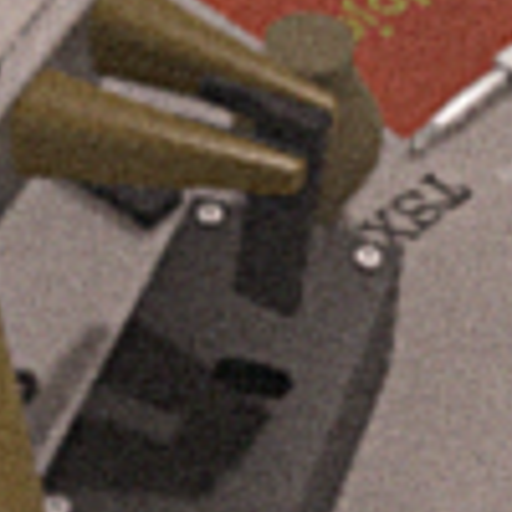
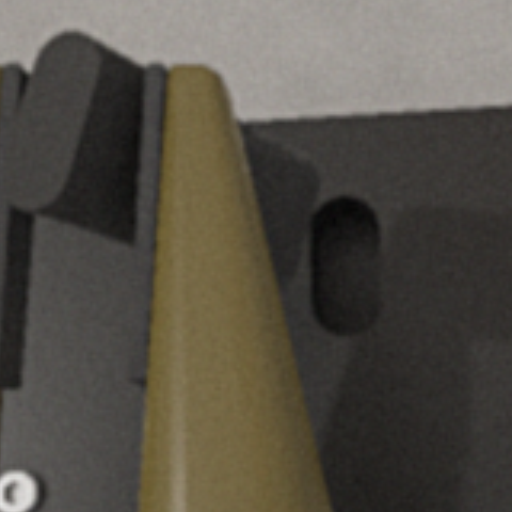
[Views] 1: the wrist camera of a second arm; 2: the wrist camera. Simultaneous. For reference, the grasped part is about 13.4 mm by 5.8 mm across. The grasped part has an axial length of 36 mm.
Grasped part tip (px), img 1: (266, 298)
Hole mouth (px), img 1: (253, 377)
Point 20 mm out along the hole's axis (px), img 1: (253, 305)
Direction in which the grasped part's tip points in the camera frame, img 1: [-0.14, 0.84, 0.52]
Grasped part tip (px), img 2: (282, 223)
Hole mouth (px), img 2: (345, 265)
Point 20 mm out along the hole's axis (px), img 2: (326, 222)
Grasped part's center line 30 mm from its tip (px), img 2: (97, 140)
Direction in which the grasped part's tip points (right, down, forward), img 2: [0.33, 0.23, 0.92]
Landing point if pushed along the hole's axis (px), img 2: (304, 260)
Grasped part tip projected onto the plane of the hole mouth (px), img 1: (265, 360)

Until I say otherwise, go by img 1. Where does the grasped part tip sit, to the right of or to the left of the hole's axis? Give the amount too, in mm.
Right, 2.2 mm

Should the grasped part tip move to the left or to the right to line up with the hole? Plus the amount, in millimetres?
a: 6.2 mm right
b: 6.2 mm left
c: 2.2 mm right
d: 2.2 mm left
d

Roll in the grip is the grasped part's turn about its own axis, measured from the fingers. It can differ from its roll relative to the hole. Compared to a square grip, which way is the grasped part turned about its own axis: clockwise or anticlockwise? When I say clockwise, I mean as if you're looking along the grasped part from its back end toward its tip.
Clockwise

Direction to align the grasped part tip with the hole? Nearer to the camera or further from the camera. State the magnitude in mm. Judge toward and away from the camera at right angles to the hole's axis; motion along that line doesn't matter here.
Nearer, 3.9 mm

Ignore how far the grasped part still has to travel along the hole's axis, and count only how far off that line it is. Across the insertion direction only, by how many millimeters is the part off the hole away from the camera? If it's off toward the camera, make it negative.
+3.9 mm

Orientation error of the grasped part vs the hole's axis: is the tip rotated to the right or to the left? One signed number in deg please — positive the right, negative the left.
-7

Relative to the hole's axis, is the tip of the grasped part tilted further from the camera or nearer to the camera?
Nearer

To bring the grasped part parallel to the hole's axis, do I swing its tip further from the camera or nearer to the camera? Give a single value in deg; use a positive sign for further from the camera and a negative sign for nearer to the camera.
18

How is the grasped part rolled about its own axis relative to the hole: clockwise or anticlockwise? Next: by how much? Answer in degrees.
Clockwise, 19°
